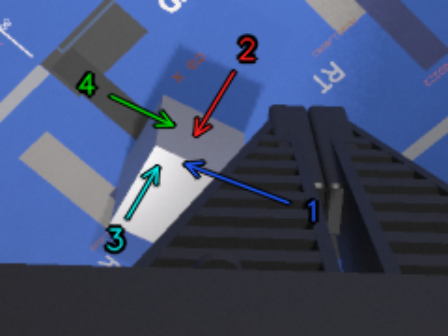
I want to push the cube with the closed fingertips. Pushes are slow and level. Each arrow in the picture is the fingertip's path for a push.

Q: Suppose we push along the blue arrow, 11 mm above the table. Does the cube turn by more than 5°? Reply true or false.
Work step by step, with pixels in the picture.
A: The push goes from (289, 203) to (186, 164).
In the picture, it goes mostly left.
The center of mass is at (180, 175). Projected to the push's height, it's at (181, 162).
The push's line passes through the center of mass.
Pushing left, through the center of mass, slides it with almost no turn.
Answer: false
